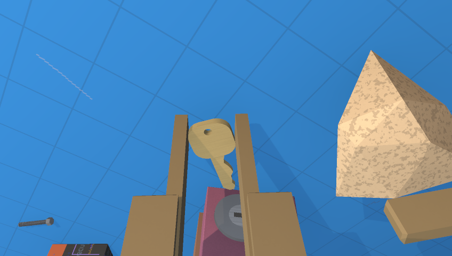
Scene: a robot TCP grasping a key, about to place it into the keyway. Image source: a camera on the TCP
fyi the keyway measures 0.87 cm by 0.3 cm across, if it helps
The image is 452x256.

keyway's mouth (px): (241, 215)
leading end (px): (231, 187)
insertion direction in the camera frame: [-0.14, 0.76, 0.63]
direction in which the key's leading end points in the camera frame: [0.26, 0.73, 0.63]
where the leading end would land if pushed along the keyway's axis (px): (228, 200)
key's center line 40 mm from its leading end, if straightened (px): (244, 133)
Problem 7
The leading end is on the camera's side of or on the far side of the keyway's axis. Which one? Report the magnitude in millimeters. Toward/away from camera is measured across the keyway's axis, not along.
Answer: far side, 7.8 mm
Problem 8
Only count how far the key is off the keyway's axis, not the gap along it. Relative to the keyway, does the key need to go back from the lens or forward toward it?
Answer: Forward toward the lens, 7.8 mm.
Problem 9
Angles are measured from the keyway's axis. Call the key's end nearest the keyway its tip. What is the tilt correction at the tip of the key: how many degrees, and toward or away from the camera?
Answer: 6° toward the camera
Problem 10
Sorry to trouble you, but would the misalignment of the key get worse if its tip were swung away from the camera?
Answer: Yes
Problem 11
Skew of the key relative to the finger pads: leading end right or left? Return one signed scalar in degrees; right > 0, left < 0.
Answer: 16
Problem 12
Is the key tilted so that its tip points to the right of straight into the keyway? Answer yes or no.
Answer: yes
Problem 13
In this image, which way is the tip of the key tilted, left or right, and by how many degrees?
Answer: Right, 23 degrees
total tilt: 24 deg
